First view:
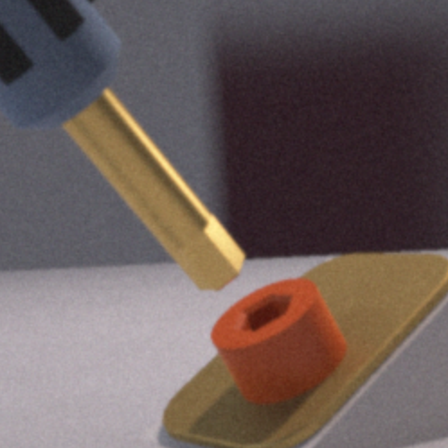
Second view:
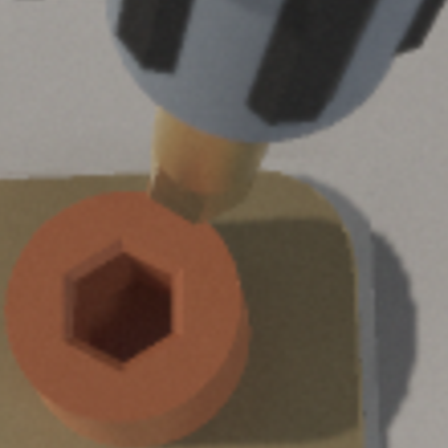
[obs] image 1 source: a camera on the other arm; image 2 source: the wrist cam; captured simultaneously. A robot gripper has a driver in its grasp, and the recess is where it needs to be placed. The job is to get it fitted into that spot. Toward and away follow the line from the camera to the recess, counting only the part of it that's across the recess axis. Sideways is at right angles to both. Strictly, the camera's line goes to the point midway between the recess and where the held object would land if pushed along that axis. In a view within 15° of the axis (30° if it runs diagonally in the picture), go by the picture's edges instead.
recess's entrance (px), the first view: (263, 312)
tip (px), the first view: (224, 275)
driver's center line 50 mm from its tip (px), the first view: (24, 32)
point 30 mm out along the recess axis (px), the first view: (182, 165)
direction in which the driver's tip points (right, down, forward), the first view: [0.59, 0.72, 0.37]
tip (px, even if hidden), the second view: (197, 175)
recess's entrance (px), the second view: (122, 304)
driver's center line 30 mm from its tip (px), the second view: (238, 51)
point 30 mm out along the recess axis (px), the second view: (75, 206)
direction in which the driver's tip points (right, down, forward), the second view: [-0.18, 0.37, 0.91]
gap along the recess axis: 13.4 mm
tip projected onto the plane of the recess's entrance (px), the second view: (210, 220)
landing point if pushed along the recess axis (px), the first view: (261, 342)
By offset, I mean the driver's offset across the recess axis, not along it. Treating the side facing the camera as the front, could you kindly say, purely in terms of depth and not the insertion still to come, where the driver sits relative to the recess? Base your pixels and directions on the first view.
In front of it
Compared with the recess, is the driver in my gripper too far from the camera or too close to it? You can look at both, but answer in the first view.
It's too close to the camera.
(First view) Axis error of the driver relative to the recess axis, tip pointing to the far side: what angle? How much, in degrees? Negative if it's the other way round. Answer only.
5
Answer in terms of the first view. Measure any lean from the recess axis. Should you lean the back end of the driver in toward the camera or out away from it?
away
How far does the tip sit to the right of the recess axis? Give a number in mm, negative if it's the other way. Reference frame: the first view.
-2.7
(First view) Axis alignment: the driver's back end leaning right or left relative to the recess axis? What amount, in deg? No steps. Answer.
left, 9 degrees
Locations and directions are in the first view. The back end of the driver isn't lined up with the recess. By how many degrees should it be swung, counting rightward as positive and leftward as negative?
+9°
